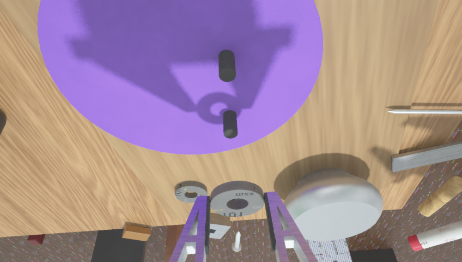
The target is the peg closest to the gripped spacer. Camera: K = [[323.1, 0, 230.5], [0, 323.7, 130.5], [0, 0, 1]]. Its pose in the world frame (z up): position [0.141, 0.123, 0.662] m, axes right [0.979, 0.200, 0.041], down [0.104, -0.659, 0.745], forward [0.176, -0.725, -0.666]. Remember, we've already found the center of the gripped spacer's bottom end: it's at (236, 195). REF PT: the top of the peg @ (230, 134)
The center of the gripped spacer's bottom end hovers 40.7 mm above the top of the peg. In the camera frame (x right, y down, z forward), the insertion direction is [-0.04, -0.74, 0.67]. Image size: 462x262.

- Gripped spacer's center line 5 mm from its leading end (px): (237, 203)
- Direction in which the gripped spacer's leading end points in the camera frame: [-0.04, -0.74, 0.67]
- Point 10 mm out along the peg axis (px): (231, 147)
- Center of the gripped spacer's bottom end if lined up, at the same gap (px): (233, 195)
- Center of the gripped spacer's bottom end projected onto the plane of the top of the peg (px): (233, 134)
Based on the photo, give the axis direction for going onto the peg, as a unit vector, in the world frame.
[0.00, 0.00, -1.00]
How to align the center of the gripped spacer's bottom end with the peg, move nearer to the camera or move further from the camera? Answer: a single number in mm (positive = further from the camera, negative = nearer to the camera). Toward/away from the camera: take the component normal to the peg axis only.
0.1
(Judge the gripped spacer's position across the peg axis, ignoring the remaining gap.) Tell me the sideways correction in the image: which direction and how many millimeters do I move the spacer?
Left, 1.5 mm
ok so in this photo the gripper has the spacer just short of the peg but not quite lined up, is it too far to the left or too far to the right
too far to the right
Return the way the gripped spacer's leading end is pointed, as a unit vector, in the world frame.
[0.00, 0.00, -1.00]
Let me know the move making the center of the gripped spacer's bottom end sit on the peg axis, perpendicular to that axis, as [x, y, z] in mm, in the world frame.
[-1.4, -0.5, 0.0]
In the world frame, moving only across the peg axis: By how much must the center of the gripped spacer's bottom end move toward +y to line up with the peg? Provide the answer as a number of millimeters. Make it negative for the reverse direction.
-0.5
